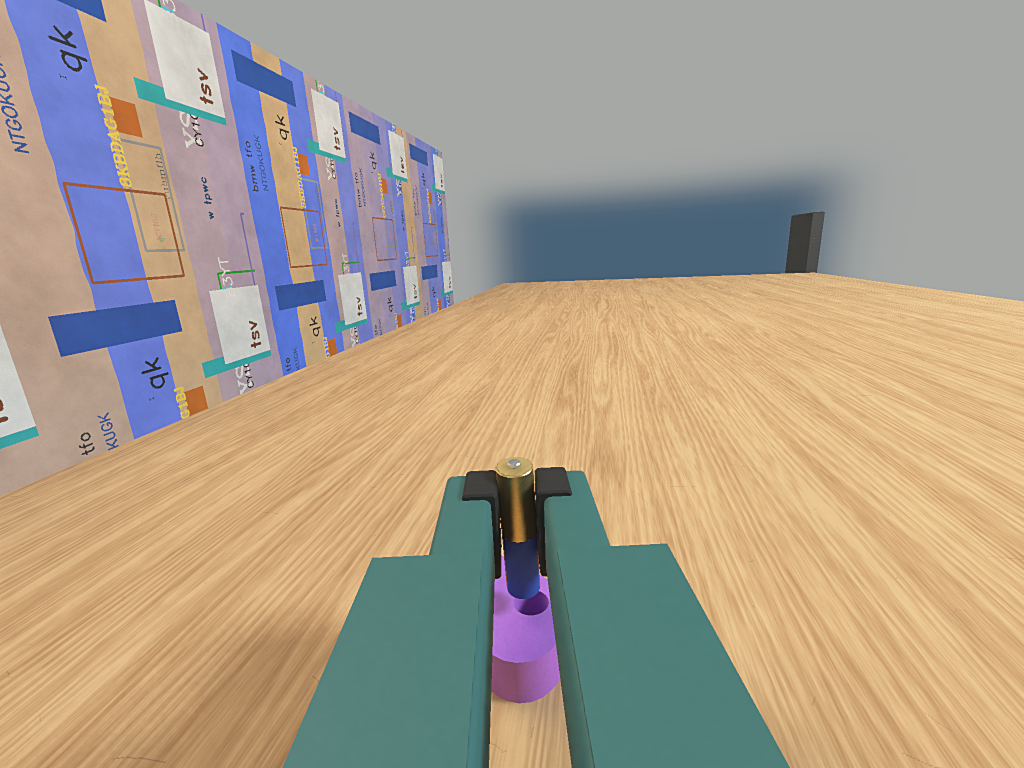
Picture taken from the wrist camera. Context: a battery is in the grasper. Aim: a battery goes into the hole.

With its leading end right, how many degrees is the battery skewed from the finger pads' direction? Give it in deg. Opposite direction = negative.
1
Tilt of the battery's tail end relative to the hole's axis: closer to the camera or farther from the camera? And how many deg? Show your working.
If it were straight, the battery would be seen about 50° from end-on
It's seen about 44° from end-on
Its tail end leans 50 - 44 = 6° closer to the camera, so its leading end points farther from the camera
Final answer: Closer, 6 degrees
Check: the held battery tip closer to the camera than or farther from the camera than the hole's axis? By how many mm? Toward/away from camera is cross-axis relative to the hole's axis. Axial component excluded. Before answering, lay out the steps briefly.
Leading end at [523, 586], hole at [531, 602]
Gap along the axis ≈ 6.6 mm
Pushed straight in, it lands at [524, 604]
Its miss has a component of 1.8 px closer to the camera
Scale that way ≈ 2.3 px/mm
Offset = 1.8 / 2.3 = 0.8 mm
Final answer: Closer, 0.8 mm
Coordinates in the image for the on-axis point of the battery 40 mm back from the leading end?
[515, 478]
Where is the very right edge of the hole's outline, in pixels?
[548, 601]
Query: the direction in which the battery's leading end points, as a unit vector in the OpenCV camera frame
[0.07, 0.92, 0.38]
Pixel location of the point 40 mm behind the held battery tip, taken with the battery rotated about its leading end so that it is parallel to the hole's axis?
[518, 470]
